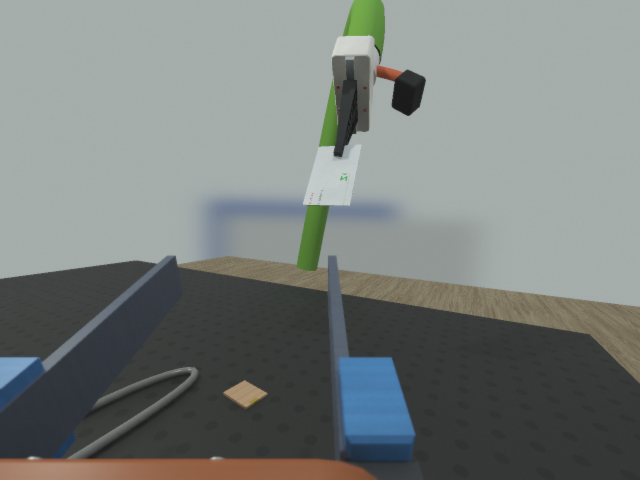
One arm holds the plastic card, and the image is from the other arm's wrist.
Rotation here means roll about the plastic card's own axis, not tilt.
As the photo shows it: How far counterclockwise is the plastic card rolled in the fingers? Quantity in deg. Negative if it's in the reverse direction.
9
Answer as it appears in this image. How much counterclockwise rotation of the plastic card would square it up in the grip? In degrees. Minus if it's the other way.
-9
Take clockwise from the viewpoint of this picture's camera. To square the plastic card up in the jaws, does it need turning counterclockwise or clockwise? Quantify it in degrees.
9° clockwise
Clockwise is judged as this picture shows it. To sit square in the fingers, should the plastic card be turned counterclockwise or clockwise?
Clockwise
